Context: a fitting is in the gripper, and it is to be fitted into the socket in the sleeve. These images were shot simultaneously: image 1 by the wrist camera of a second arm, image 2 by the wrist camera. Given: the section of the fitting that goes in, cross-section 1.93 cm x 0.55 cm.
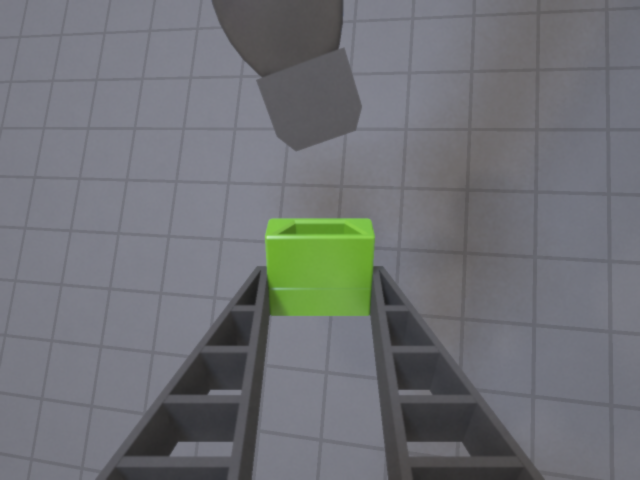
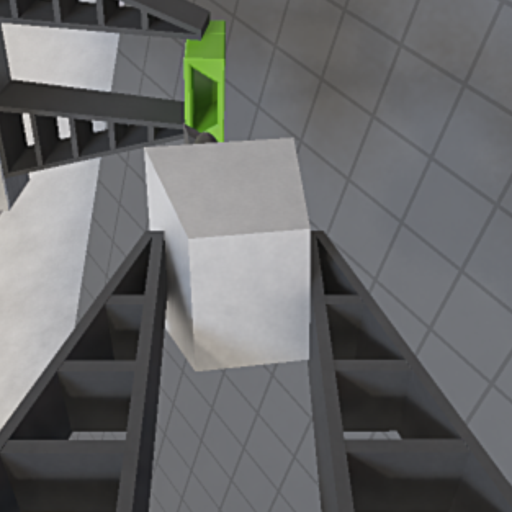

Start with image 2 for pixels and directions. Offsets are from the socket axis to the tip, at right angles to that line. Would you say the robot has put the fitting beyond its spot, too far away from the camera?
Yes

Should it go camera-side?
Yes.

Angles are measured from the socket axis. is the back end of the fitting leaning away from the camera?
no

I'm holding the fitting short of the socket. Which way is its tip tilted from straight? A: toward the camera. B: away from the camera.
B

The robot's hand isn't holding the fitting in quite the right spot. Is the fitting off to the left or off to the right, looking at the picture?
It's off to the left.

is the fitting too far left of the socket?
yes

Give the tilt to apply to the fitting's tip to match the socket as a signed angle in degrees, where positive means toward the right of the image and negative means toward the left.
+7°

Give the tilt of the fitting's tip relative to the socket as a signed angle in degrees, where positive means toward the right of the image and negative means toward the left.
-7°

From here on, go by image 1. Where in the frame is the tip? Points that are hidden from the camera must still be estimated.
(325, 140)

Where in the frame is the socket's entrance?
(320, 227)

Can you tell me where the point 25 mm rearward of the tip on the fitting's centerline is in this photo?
(286, 23)

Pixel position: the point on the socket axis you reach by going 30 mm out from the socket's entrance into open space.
(320, 103)

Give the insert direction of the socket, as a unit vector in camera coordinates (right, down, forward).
[0.00, 0.88, 0.47]

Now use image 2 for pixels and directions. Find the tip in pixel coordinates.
(194, 156)

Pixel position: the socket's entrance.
(204, 104)

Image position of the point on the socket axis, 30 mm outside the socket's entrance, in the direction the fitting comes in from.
(201, 171)

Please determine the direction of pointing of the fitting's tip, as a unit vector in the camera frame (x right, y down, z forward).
[-0.15, -0.33, 0.93]

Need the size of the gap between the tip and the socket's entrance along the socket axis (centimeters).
2.2 cm

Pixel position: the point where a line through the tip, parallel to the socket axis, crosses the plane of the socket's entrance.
(198, 108)

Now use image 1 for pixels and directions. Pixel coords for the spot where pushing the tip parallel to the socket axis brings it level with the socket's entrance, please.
(325, 230)

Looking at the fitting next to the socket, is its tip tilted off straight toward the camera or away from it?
Its tip is tilted off toward the camera.
